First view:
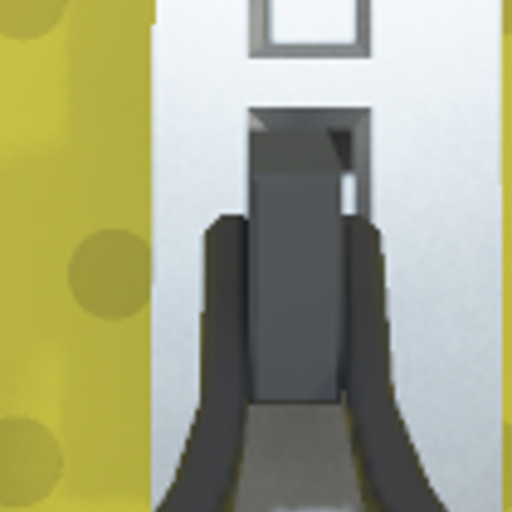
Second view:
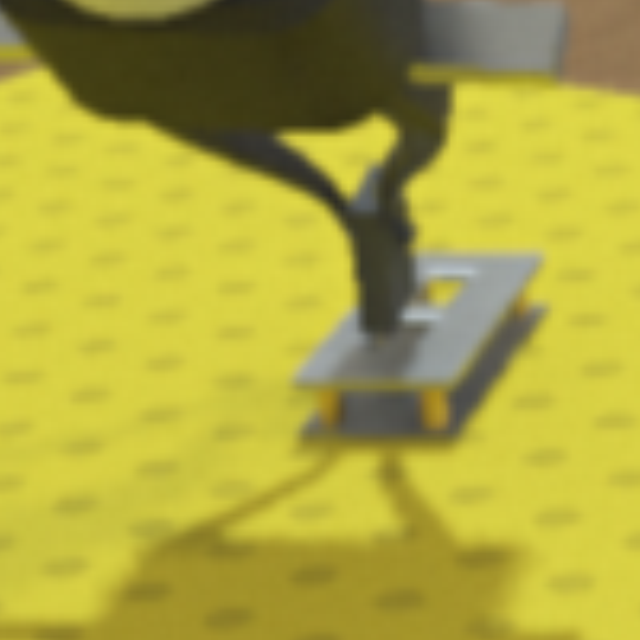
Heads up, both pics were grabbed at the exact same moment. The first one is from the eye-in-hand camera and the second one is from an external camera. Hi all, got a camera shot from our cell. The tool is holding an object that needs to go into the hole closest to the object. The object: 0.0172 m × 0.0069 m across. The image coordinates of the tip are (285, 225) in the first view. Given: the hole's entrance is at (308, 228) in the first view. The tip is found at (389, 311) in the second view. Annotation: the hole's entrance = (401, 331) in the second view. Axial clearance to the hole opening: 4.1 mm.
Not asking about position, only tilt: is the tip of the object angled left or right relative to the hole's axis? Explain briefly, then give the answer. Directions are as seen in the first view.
Tip at (285, 225)
20 mm back along its center line: (293, 270)
If it were straight, that would be at (276, 208)
The difference has a component of 16.1 px right
At about 12.99 px/mm, that's 16.1 / 12.99 = 1.2 mm
Its upper end leans asin(1.2 / 20) = 3° that way, so its tip points left
Final answer: left

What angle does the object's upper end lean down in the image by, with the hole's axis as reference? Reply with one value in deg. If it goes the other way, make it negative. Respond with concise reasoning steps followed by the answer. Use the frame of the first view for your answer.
Tip at (285, 225)
20 mm back along its center line: (293, 270)
If it were straight, that would be at (276, 208)
The difference has a component of 61.7 px down in the image
At about 12.97 px/mm, that's 61.7 / 12.97 = 4.8 mm
Its upper end leans asin(4.8 / 20) = 14° that way, so its tip points up in the image
Final answer: 14
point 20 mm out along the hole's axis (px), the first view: (303, 212)
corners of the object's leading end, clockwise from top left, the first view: (252, 133), (319, 133), (318, 315), (252, 315)
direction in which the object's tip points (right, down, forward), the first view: [0.00, -0.16, 0.99]
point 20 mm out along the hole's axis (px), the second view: (391, 232)
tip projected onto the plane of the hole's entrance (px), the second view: (391, 331)
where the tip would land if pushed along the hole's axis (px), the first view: (287, 228)
